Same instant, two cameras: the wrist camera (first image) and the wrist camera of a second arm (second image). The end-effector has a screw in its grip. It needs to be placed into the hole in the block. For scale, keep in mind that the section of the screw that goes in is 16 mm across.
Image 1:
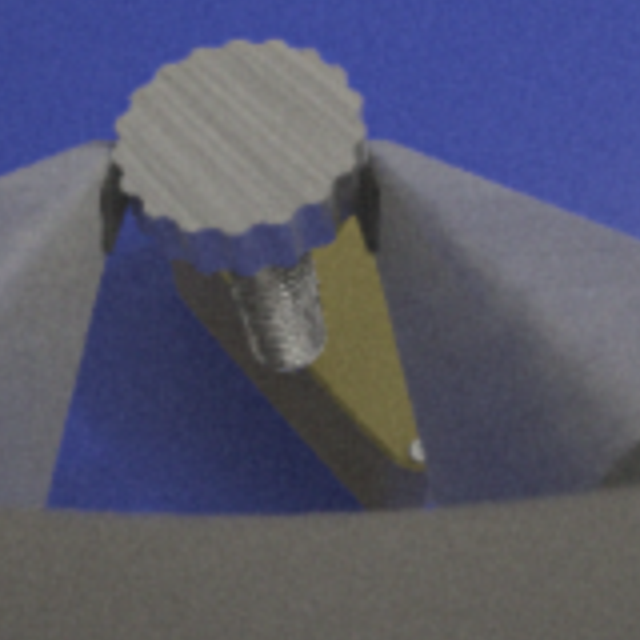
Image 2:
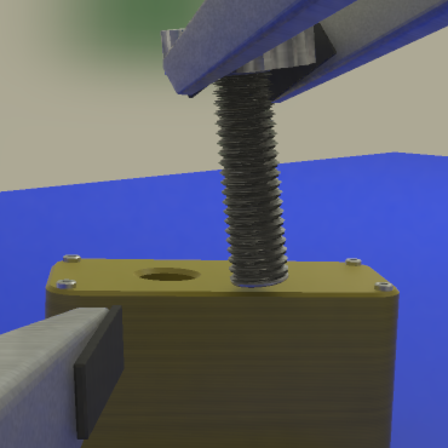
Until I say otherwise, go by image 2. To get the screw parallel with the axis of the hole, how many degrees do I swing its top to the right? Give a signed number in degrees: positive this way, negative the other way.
7
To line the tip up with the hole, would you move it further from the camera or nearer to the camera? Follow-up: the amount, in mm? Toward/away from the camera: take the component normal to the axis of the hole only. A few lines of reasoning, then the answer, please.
Image 2: tip at (259,280), hole at (167,274)
Image 1: tip at (288,339), hole at (304,214)
Let g be the gap along the axis, d the offset away from image 2's camera, and s the offset to the right in image 2
s ≈ 25.1 mm
In image 2 it looks -1.1 mm out along the axis: 0.98 g + 0.2 d - 0.01 s = -1.1
In image 1 it looks -2.4 mm across the axis (right is positive): 0.81 d + 0.58 s = -2.4
Solving: g = 3.4 mm, d = -20.9 mm
Answer: further, 20.9 mm
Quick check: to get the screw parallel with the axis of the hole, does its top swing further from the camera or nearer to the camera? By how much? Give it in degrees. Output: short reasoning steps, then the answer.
If it were straight, the screw would be seen about 79° from end-on
It's seen about 75° from end-on
Its top leans 79 - 75 = 4° nearer to the camera, so its tip points further from the camera
Answer: further, 4°
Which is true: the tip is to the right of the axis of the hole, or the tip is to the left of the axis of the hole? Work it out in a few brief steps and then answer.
Tip at (259,280), hole at (167,274)
Gap along the axis ≈ 3.3 mm
Pushed straight in, it lands at (259,292)
Its miss has a component of 92.4 px to the right
Scale that way ≈ 3.69 px/mm
Offset = 92.4 / 3.69 = 25.0 mm
Answer: right
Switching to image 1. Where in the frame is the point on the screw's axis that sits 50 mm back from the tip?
(252,194)
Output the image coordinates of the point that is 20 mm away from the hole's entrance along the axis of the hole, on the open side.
(305,164)
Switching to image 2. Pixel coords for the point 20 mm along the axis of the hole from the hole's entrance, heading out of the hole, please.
(169,203)
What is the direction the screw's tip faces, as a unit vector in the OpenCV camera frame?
[0.08, 0.98, 0.18]
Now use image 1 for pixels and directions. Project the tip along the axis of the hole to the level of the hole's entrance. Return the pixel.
(288,345)
